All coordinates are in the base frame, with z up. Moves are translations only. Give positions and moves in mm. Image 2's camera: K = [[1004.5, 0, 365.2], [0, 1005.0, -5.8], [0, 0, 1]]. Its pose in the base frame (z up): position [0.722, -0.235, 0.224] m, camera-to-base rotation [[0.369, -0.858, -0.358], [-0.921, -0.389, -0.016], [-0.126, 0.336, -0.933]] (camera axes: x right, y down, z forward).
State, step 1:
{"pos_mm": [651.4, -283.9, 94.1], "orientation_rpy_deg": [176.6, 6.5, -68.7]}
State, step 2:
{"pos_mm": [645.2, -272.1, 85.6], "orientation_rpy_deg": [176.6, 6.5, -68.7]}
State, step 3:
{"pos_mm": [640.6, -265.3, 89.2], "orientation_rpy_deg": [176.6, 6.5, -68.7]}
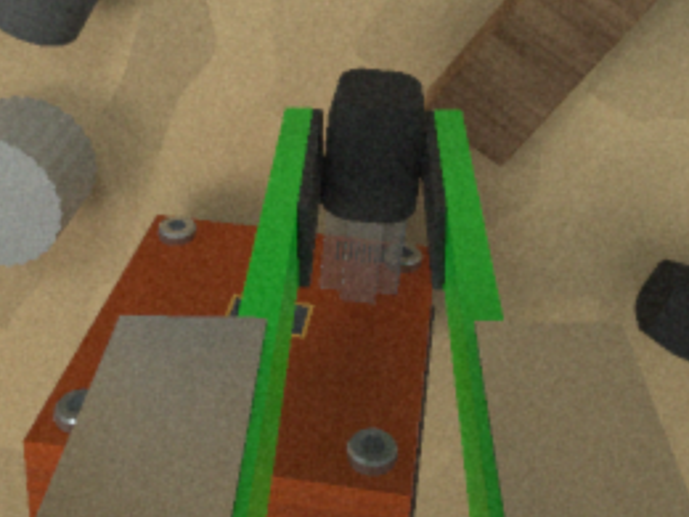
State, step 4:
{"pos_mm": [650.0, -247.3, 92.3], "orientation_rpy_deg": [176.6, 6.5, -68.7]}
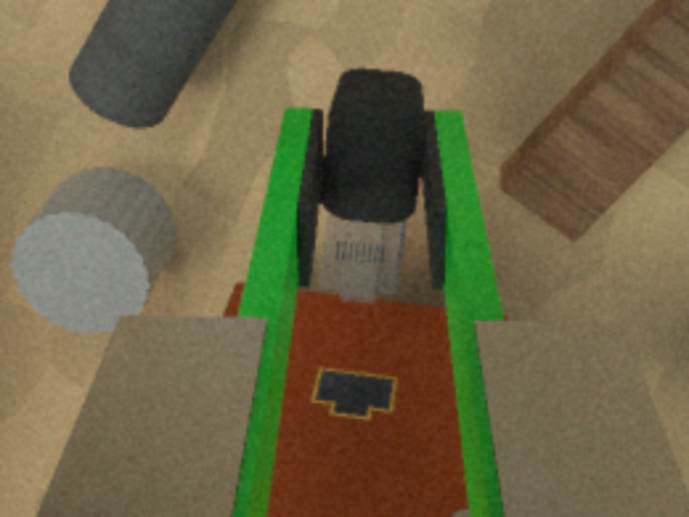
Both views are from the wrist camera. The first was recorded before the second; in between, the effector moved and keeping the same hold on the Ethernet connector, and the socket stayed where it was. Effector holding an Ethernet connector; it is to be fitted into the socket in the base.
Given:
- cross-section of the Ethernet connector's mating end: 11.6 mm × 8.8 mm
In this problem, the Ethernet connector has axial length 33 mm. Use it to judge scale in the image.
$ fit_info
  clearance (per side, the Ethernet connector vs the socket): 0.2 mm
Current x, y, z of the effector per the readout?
[650.0, -247.3, 92.3]
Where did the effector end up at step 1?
[651.4, -283.9, 94.1]
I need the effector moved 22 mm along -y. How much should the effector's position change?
[0.0, -22.0, 0.0]
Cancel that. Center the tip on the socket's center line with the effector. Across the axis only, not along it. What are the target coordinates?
[650.1, -247.5, 89.6]
